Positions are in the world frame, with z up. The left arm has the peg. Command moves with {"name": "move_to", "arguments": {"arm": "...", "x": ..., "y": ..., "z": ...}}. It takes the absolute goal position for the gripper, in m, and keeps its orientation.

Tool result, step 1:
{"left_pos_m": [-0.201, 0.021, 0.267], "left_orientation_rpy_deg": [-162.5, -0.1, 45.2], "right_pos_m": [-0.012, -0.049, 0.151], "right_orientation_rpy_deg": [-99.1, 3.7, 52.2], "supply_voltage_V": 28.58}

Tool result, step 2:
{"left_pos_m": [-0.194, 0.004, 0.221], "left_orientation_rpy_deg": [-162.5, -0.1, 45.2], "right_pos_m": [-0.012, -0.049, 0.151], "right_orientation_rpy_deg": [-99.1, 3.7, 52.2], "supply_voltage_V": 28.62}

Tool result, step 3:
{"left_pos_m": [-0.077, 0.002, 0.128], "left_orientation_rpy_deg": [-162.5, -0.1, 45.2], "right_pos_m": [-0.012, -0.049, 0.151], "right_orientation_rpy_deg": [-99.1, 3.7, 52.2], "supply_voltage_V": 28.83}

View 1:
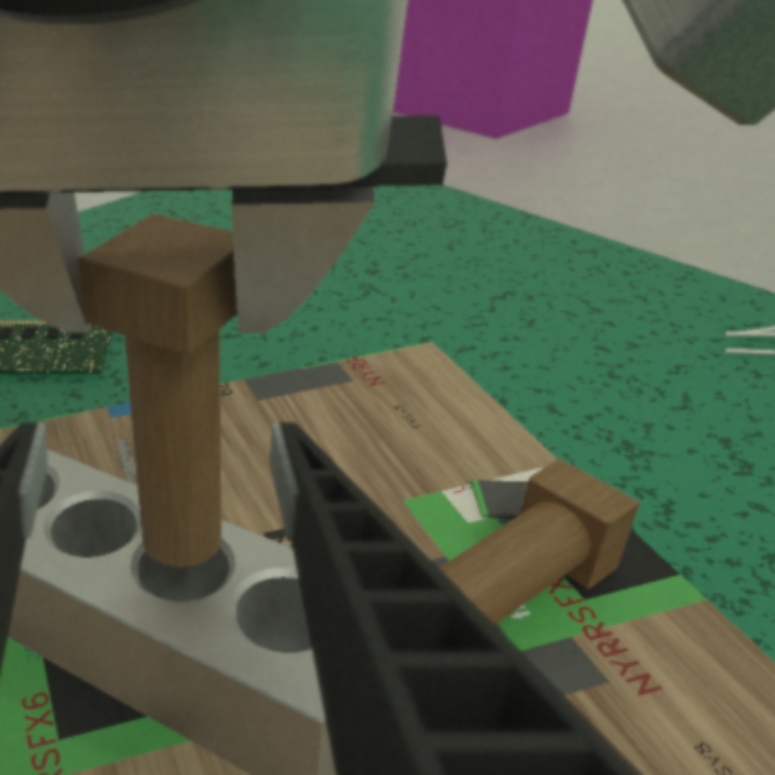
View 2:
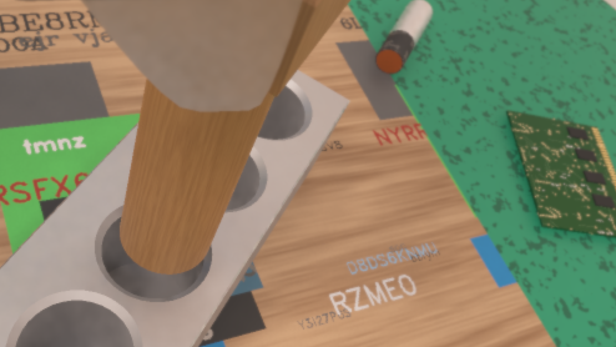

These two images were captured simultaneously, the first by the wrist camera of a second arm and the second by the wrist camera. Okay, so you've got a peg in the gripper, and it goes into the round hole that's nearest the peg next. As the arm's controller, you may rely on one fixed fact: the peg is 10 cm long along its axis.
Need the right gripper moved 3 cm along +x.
{"name": "move_to", "arguments": {"arm": "right", "x": 0.018, "y": -0.049, "z": 0.151}}
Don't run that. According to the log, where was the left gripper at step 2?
[-0.194, 0.004, 0.221]
